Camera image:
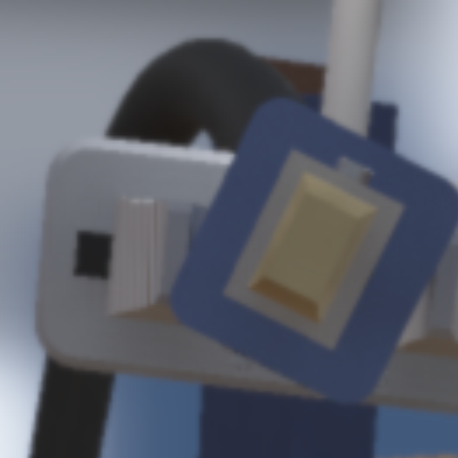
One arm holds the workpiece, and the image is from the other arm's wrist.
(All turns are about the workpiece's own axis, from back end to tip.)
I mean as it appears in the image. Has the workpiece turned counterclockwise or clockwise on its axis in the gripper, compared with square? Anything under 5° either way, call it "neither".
clockwise
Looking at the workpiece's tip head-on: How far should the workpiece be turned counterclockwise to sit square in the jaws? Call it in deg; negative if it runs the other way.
20
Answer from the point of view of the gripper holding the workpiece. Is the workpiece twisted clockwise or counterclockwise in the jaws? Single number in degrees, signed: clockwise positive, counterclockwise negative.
-20
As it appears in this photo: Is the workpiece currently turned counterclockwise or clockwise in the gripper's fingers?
clockwise
